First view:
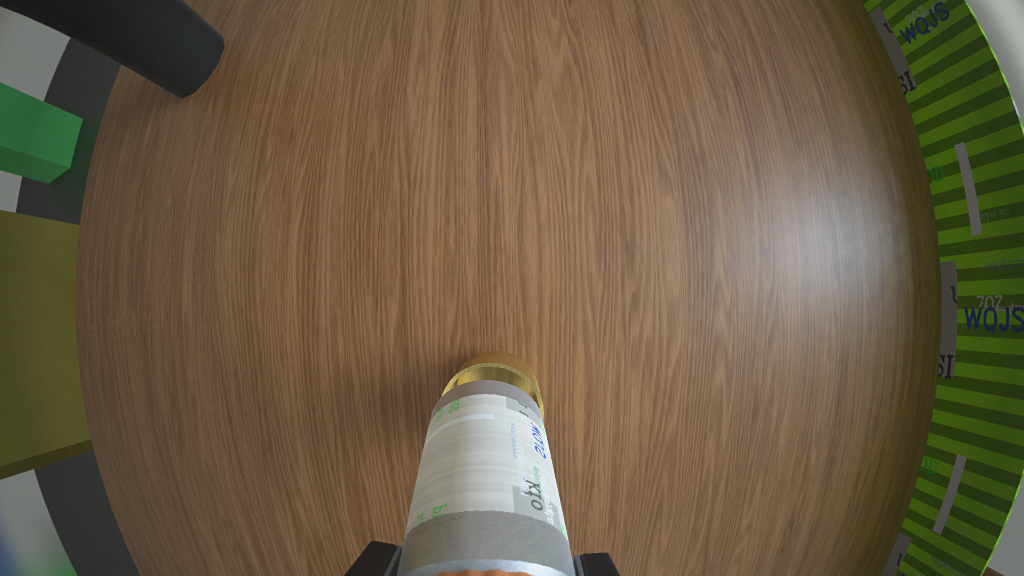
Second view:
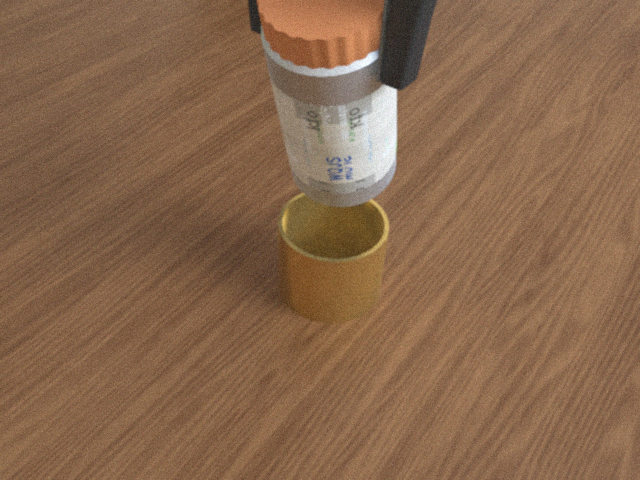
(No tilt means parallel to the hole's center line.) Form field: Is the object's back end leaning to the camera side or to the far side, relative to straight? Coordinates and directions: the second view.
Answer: The back end leans 17° to the camera side.
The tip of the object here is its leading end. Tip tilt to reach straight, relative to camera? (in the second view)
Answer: 17° toward the camera.
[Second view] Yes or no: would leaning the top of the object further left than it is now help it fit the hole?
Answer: no
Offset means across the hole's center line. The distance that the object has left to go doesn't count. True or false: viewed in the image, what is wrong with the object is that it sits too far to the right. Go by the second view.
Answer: True
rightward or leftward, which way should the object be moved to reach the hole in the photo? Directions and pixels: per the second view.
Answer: leftward
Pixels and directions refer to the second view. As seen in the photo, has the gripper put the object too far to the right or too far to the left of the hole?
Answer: It has put it too far to the right.
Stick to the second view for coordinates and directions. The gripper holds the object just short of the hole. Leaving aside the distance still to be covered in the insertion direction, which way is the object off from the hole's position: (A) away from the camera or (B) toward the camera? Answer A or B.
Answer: A
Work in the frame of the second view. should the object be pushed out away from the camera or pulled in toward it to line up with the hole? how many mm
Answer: pulled in toward the camera, 4 mm
